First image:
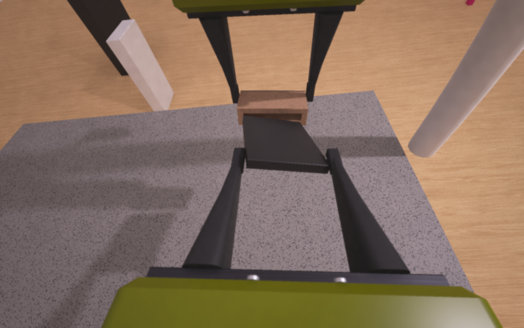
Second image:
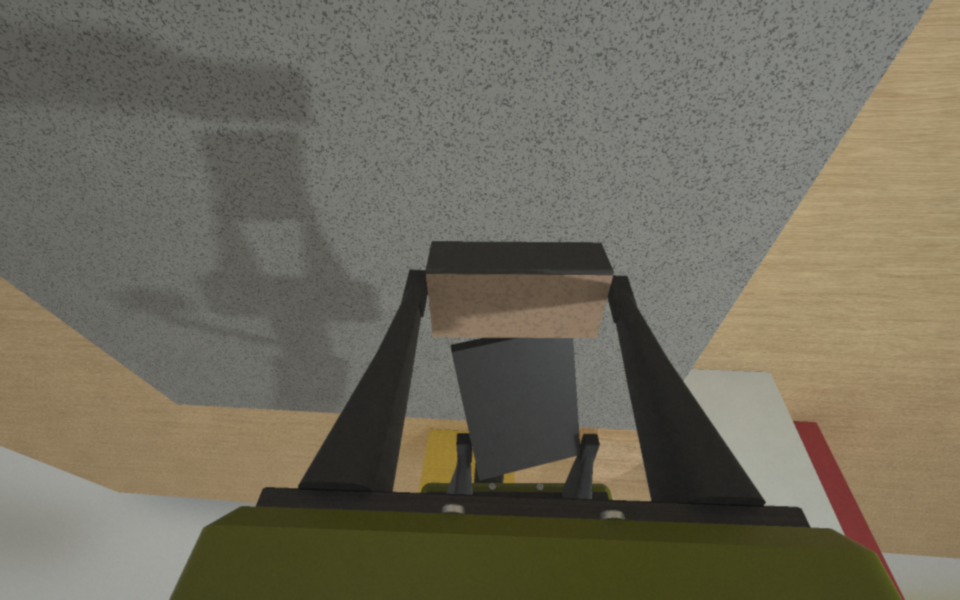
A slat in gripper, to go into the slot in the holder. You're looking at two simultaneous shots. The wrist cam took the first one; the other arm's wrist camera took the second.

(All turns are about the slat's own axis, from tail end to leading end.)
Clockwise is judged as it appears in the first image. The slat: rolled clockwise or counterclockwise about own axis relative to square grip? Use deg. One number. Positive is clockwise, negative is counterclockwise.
+9.6
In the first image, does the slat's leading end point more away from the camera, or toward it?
away
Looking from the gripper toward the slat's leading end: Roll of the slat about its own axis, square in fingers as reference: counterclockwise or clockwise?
clockwise
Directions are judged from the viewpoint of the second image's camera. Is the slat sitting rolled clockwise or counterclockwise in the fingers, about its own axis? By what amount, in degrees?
9.6° counterclockwise
